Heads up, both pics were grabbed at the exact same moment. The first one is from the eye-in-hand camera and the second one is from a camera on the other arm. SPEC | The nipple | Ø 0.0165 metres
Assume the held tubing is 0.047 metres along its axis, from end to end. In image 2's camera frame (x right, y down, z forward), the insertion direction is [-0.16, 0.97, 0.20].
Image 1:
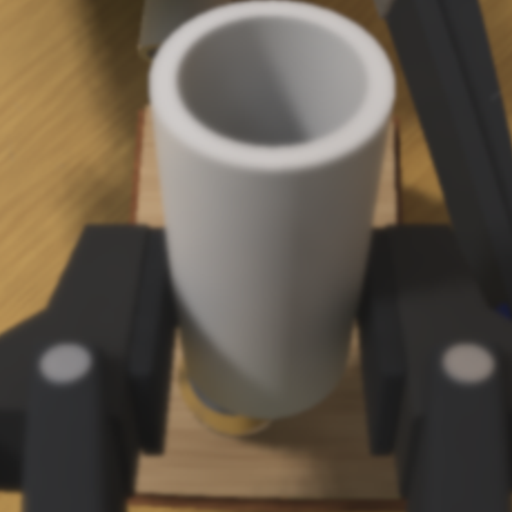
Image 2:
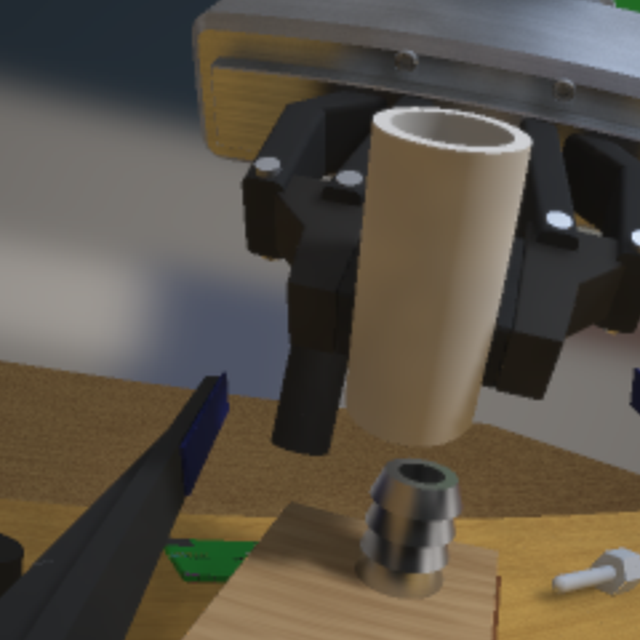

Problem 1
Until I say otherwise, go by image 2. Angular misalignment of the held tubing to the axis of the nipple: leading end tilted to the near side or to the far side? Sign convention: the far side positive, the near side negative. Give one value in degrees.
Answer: 20
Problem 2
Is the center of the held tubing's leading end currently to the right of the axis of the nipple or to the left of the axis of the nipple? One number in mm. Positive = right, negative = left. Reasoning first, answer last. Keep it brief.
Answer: Leading end at (409, 405), nipple at (421, 473)
Gap along the axis ≈ 12.2 mm
Pushed straight on, it lands at (396, 471)
Its miss has a component of 25.5 px left
Scale that way ≈ 5.83 px/mm
Offset = 25.5 / 5.83 = 4.4 mm
Answer: -4.4
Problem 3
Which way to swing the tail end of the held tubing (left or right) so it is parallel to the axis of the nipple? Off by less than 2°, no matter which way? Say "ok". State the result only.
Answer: ok
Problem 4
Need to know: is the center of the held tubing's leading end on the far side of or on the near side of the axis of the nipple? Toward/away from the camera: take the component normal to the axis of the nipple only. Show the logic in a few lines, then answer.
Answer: Leading end at (409, 405), nipple at (421, 473)
Gap along the axis ≈ 12.2 mm
Pushed straight on, it lands at (396, 471)
Its miss has a component of 3.4 px to the near side
Scale that way ≈ 2.26 px/mm
Offset = 3.4 / 2.26 = 1.5 mm
Answer: near side
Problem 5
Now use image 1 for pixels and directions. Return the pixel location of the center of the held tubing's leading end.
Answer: (265, 344)
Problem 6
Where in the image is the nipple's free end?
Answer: (233, 370)
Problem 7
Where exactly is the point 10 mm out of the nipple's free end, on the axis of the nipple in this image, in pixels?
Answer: (232, 359)
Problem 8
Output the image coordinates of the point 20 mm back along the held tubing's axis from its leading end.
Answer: (267, 253)
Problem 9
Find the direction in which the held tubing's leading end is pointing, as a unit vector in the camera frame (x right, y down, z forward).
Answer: [-0.01, 0.67, 0.75]
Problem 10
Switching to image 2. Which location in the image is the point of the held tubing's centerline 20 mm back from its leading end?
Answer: (427, 299)
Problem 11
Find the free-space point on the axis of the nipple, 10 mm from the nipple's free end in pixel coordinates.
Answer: (433, 419)
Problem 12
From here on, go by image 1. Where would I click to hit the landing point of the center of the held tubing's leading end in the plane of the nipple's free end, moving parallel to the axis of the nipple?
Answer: (264, 358)
